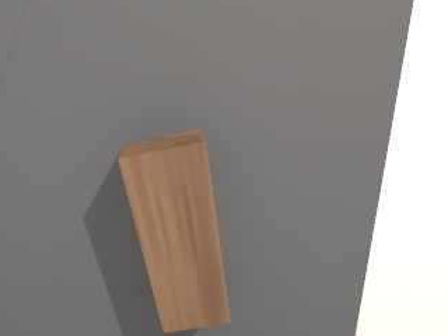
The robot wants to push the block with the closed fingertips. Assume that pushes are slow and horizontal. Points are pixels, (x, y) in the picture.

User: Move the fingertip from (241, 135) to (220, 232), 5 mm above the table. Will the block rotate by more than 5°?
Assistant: No
